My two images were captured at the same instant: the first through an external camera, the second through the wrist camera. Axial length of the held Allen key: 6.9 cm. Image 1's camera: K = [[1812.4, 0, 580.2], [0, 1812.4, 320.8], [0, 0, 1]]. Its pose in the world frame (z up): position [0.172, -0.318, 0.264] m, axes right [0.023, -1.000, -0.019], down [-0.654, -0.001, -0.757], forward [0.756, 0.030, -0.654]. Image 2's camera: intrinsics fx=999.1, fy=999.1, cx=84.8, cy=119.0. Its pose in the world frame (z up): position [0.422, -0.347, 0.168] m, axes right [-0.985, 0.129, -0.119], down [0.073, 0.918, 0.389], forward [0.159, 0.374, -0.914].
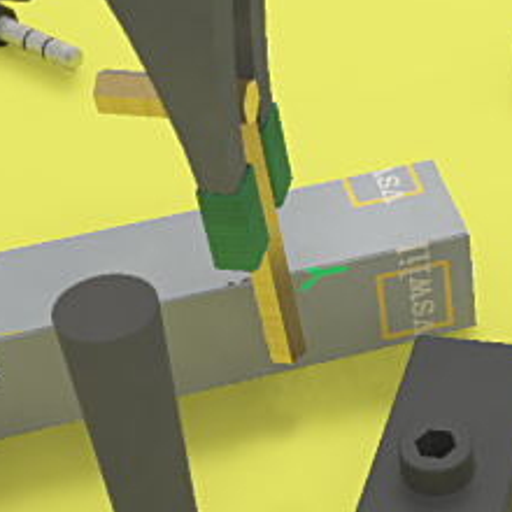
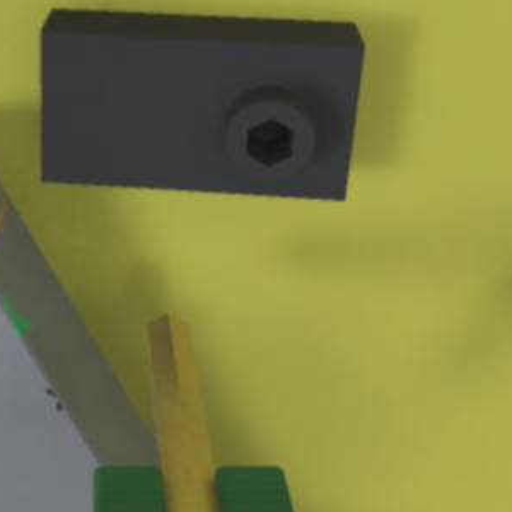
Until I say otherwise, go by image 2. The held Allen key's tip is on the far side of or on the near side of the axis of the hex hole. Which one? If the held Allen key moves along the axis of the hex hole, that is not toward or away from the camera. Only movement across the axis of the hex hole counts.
Far side
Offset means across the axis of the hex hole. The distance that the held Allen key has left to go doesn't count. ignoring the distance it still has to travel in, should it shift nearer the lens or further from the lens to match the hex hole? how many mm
nearer the lens, 32.0 mm
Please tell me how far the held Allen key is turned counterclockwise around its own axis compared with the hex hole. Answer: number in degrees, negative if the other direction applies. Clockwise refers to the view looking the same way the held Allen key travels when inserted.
+1
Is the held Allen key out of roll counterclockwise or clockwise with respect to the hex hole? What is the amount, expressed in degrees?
Counterclockwise, 1°
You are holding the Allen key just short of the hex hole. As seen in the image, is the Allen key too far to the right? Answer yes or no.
No
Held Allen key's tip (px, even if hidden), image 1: [287, 351]
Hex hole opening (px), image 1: [435, 443]
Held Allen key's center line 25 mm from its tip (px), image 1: [266, 263]
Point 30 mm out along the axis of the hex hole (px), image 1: [424, 325]
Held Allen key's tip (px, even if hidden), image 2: [167, 331]
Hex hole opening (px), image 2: [270, 142]
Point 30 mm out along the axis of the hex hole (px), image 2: [281, 235]
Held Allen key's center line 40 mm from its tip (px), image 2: [190, 509]
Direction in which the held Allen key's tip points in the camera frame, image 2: [0.00, -0.39, 0.92]
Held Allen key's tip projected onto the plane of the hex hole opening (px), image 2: [169, 309]
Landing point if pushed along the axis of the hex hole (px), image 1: [291, 375]
